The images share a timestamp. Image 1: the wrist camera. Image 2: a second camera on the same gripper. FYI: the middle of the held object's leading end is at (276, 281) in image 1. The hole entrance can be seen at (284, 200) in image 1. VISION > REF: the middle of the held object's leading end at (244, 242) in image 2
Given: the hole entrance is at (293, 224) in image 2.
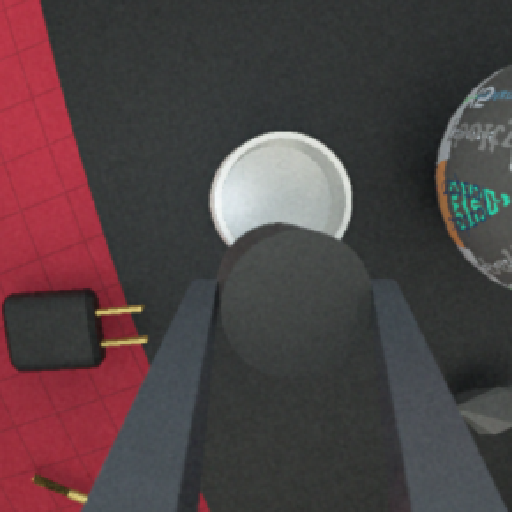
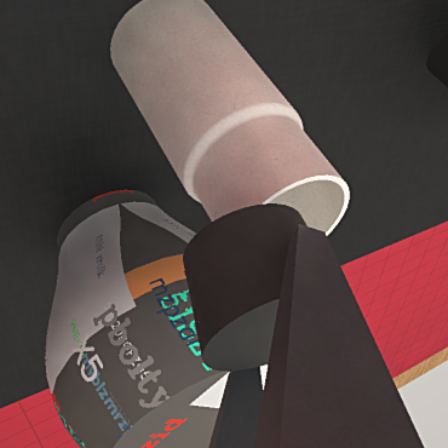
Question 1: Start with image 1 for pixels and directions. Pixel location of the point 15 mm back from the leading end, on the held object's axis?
(289, 296)
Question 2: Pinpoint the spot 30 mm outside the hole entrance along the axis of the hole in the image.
(297, 199)
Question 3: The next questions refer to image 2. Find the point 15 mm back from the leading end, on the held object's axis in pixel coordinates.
(265, 297)
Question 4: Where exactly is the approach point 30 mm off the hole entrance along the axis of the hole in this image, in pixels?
(356, 315)
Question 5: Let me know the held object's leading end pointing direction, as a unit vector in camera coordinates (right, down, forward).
[-0.34, -0.72, 0.61]
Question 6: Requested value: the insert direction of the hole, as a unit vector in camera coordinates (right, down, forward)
[-0.49, -0.63, 0.61]
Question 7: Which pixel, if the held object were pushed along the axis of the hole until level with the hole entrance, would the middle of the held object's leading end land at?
(233, 225)
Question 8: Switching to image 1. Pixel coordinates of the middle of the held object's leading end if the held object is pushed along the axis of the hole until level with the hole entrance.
(274, 278)
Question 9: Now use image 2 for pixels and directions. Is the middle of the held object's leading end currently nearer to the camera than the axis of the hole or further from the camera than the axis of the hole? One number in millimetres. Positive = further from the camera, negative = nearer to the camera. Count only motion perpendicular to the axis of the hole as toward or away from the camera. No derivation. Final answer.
-17
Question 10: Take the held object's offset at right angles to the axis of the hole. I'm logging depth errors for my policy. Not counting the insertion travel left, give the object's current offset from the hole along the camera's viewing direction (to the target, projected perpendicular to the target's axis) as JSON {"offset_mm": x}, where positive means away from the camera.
{"offset_mm": -17}
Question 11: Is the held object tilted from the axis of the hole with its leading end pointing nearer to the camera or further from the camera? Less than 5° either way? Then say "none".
none
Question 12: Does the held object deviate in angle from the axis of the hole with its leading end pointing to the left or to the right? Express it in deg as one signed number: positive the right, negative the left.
10
